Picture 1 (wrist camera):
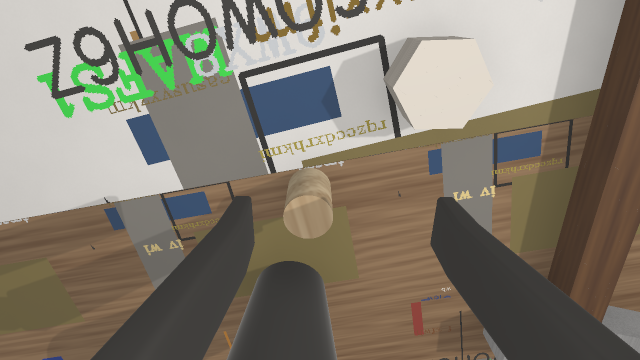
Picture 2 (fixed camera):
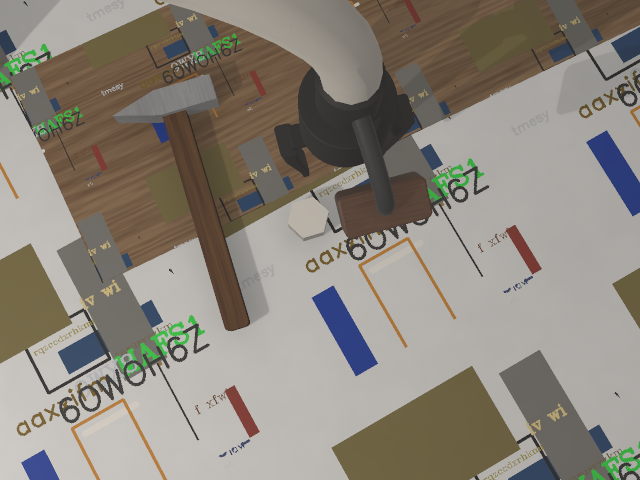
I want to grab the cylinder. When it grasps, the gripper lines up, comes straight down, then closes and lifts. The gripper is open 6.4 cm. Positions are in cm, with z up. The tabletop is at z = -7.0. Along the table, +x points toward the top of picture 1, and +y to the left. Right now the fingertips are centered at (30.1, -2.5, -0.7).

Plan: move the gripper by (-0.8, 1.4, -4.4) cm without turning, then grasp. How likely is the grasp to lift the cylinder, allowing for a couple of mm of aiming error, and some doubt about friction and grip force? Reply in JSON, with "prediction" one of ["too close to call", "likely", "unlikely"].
{"prediction": "likely"}

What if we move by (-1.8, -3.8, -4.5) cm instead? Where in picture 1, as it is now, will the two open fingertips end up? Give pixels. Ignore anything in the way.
(349, 205) and (479, 206)

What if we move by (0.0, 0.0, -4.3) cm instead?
(268, 173) and (406, 174)

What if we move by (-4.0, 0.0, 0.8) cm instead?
(257, 324) and (426, 324)

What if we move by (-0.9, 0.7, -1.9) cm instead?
(244, 217) and (399, 217)

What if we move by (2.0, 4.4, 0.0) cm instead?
(115, 170) and (309, 171)

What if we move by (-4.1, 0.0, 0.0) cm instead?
(261, 311) and (420, 311)

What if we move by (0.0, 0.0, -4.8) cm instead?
(269, 169) and (403, 170)
